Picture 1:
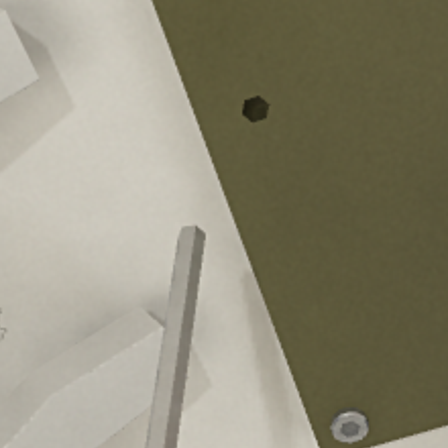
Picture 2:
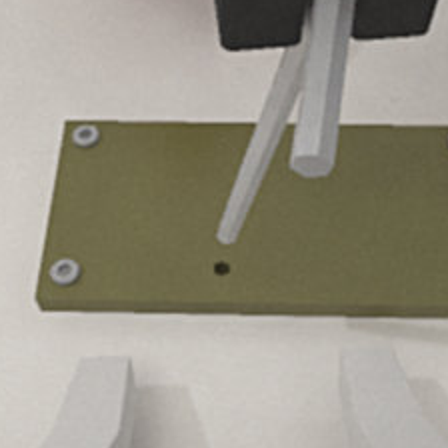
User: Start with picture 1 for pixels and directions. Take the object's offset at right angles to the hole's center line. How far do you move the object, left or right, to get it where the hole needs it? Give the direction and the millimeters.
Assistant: 8 mm right
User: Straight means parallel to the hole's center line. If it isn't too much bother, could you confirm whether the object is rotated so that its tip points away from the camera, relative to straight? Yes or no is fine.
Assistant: No
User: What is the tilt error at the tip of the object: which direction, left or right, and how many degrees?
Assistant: Right, 7°
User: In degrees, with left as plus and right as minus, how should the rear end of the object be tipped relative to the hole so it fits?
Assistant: -7°
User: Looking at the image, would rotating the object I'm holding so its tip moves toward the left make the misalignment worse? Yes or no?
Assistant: No
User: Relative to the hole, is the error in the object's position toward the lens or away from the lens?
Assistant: Away from the lens
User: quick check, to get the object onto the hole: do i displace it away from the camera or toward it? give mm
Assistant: toward the camera, 4 mm
